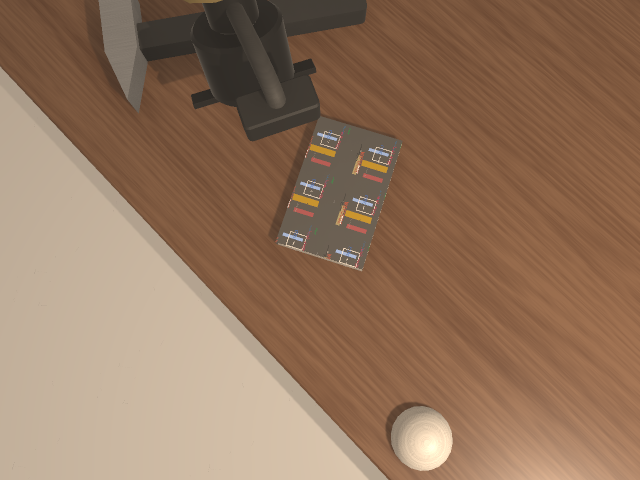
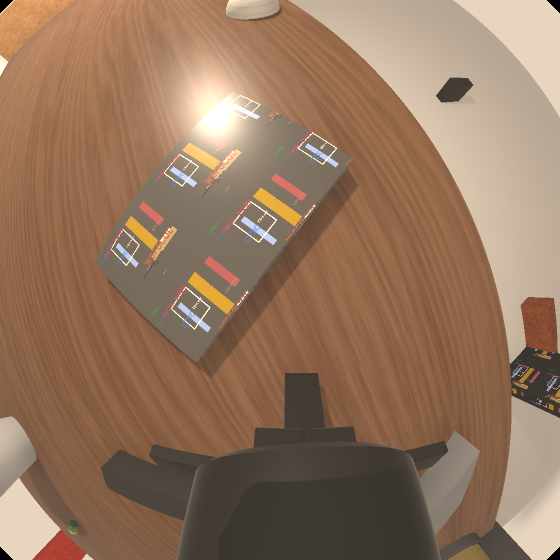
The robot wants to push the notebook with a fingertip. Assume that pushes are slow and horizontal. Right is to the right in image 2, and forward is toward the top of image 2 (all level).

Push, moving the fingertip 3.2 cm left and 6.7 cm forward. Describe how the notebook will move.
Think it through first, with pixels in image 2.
The push goes from (300, 382) to (234, 248).
In image 2, it goes mostly up.
The center of mass is at (211, 208).
The push's line passes through the center of mass.
Pushing up, through the center of mass, slides it with almost no turn.
Answer: It slides along with almost no turn.
